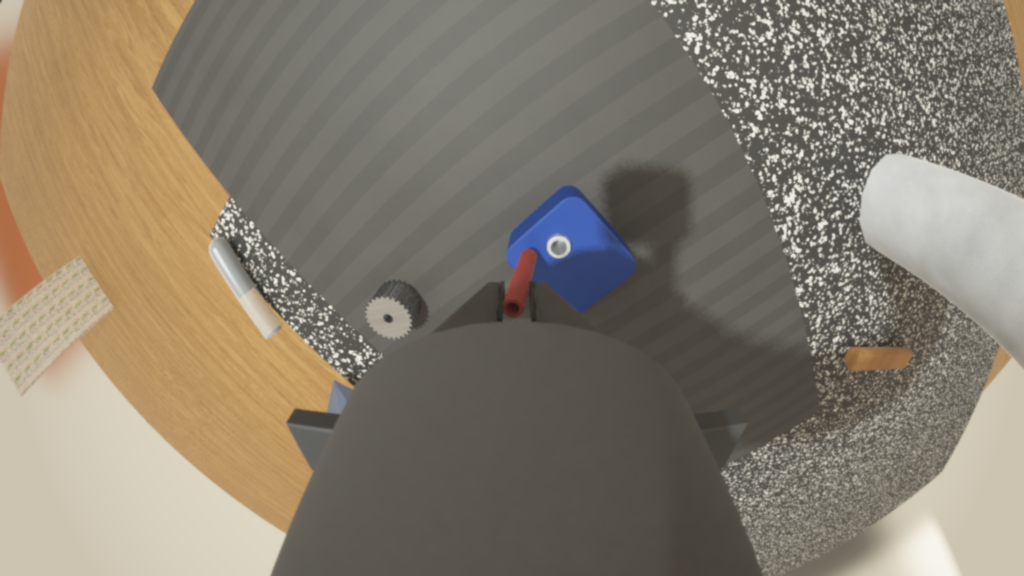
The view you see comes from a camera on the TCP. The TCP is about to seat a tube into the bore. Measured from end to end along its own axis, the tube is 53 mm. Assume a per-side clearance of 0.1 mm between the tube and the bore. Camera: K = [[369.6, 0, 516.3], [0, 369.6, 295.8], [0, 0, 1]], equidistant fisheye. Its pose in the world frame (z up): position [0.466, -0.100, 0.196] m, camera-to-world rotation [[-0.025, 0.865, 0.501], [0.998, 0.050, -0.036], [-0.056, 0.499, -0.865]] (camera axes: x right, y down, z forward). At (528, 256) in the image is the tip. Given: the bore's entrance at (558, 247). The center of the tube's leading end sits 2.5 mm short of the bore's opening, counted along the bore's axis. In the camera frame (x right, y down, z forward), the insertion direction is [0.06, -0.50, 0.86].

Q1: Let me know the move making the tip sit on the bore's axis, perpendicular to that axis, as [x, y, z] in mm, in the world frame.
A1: [-4.3, 14.4, 0.0]
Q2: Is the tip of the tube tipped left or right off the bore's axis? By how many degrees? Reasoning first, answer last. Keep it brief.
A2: Tip at (528, 256)
50 mm back along its center line: (513, 305)
If it were straight, that would be at (524, 311)
The difference has a component of 11.1 px left
At about 2.74 px/mm, that's 11.1 / 2.74 = 4.1 mm
Its rear end leans asin(4.1 / 50) = 5° that way, so its tip points right
So: Right, 5°
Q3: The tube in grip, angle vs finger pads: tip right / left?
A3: Right
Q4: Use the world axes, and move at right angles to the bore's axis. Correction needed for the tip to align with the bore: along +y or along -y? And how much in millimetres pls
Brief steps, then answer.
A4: Move right ≈ 14.7 mm, along [-0.08, 1.00, 0.00]
Move to the far side ≈ -3.1 mm, along [1.00, 0.08, 0.00]
y: 14.7 × 1.0 + -3.1 × 0.08 = 14.5 mm
So: +y, 14.5 mm
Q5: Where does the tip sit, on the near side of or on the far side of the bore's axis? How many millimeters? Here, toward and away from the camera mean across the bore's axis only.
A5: Far side, 3.1 mm
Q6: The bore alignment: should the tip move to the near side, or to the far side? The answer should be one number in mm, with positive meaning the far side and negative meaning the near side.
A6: -3.1
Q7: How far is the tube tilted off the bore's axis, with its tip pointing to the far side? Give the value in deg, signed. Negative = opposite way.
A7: +3
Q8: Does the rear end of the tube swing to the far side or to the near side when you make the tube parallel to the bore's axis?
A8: Far side
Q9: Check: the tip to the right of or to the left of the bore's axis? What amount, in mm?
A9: Left, 14.7 mm
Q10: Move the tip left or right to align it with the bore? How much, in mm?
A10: Right, 14.7 mm
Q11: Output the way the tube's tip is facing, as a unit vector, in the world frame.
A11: [0.05, 0.09, -1.00]
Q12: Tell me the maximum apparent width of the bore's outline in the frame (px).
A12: 17 px
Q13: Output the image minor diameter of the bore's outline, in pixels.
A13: 15 px
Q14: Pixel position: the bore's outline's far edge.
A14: (558, 255)
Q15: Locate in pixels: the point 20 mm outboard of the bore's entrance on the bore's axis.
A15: (561, 265)
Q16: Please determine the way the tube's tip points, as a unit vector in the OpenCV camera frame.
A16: [0.14, -0.45, 0.88]
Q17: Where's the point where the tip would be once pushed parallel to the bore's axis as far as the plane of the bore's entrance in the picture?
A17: (528, 254)
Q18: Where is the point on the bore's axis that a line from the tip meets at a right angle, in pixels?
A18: (559, 249)
